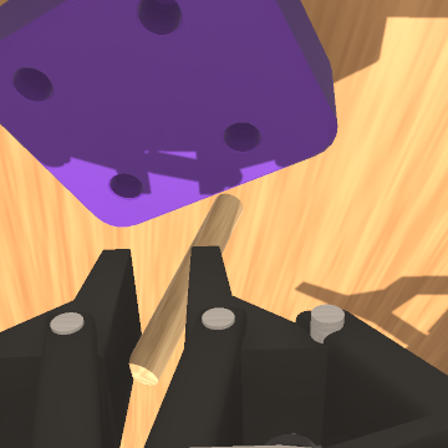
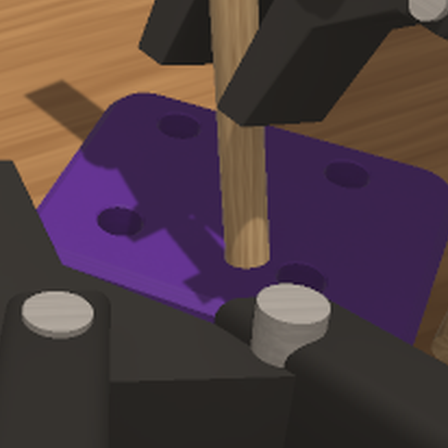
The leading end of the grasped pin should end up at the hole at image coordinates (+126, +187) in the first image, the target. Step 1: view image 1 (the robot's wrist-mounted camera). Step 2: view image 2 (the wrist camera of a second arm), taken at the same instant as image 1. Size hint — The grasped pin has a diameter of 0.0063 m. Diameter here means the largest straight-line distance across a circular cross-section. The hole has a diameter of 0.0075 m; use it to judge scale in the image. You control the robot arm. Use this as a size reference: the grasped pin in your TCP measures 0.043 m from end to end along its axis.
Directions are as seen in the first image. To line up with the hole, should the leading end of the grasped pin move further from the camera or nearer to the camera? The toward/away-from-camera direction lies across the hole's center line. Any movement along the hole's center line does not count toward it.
Further
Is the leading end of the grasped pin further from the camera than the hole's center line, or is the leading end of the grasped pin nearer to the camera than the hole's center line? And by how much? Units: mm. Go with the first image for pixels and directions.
Nearer, 7.3 mm
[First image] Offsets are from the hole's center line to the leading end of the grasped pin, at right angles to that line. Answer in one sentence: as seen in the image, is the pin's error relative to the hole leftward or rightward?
Its error is rightward.
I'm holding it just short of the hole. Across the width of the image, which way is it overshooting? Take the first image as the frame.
To the right.
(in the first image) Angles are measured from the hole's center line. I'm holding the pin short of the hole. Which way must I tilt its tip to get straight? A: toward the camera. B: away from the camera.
B
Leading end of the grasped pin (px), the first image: x=229, y=205
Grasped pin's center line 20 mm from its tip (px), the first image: x=193, y=274
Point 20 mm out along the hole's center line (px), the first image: x=111, y=255
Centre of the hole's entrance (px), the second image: x=120, y=219
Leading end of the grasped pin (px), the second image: x=247, y=257
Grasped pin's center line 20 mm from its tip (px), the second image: x=240, y=134
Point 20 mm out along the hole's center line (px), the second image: x=135, y=120
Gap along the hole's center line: 8.0 mm
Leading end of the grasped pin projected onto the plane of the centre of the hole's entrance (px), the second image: x=238, y=296
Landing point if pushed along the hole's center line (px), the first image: x=231, y=179
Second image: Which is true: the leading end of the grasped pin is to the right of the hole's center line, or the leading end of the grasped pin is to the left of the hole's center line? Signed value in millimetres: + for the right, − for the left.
+20.1
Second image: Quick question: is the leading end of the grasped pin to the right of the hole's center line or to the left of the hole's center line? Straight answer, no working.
Right
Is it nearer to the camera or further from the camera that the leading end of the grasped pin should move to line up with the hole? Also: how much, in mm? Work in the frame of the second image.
Further, 13.0 mm
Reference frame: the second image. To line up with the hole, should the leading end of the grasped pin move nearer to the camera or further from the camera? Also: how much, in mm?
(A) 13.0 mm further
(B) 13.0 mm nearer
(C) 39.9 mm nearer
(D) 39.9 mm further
A
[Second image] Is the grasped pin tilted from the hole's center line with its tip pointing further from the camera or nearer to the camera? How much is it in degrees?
Nearer, 12°
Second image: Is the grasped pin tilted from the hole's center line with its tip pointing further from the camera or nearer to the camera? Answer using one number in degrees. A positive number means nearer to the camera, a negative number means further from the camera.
+12
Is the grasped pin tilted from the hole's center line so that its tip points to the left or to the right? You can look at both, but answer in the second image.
Right
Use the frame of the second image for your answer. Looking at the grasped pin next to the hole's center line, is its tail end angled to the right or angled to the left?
Left
